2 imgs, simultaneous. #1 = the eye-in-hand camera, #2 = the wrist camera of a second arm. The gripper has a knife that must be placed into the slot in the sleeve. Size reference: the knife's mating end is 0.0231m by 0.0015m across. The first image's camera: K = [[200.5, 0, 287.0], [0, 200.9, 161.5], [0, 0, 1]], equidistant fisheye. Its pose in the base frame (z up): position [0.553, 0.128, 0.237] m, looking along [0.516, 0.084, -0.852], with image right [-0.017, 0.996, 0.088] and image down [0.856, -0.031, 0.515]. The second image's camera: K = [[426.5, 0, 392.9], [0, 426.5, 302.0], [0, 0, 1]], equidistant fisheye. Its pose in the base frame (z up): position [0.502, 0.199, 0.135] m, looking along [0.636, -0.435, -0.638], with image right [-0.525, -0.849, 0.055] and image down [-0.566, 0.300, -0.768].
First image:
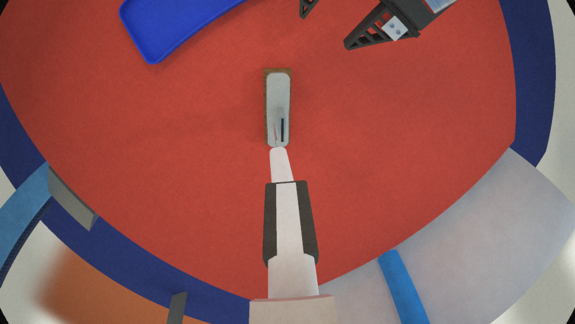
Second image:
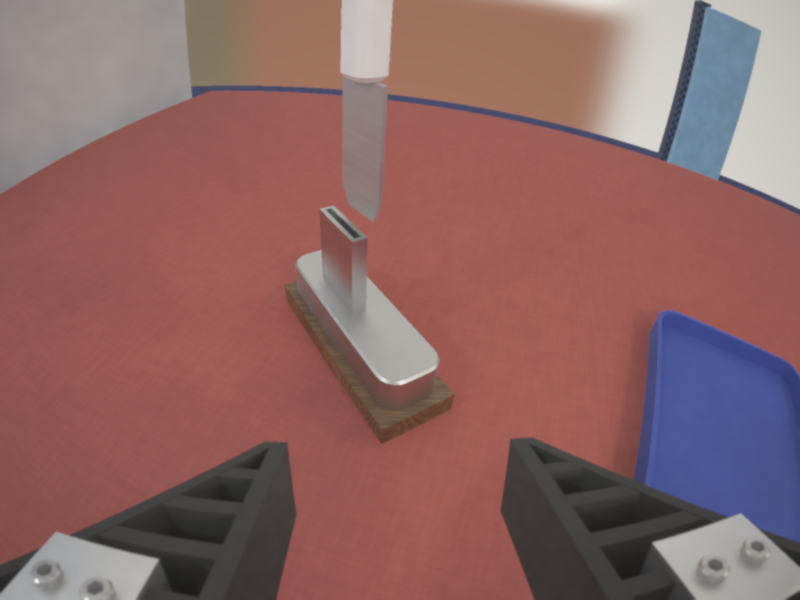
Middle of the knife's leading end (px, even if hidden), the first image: (274, 131)
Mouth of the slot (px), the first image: (282, 130)
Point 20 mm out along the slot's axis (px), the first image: (284, 139)
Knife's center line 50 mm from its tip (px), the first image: (278, 155)
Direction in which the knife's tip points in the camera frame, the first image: [-0.11, -0.48, 0.87]
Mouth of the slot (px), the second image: (342, 222)
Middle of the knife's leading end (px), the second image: (360, 212)
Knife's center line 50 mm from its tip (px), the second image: (364, 77)
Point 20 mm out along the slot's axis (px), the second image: (341, 171)
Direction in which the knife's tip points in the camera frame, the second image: [-0.06, 0.74, 0.67]
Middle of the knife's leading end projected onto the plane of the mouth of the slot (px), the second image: (360, 217)
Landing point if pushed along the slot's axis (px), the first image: (274, 130)
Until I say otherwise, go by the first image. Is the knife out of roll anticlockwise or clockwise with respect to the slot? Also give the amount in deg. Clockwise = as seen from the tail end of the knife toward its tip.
Anticlockwise, 5.5°
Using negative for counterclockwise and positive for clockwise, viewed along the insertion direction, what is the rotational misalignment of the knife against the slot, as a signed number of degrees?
-5.5°
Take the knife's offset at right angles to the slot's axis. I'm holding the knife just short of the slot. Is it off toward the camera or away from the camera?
It's off toward the camera.
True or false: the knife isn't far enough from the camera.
True
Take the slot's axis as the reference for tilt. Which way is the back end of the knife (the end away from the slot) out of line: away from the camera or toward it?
Toward it
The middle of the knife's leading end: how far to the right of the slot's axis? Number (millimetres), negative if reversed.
-7.6
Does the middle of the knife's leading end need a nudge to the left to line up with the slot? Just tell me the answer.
No
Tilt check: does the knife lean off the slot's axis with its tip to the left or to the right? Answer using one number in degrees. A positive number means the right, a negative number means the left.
-1.6
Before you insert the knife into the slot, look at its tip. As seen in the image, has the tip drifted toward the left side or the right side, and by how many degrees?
The left side, 1.6 degrees
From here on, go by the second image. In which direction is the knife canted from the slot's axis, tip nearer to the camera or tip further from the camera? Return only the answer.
Further
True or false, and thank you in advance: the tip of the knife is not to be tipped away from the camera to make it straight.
True
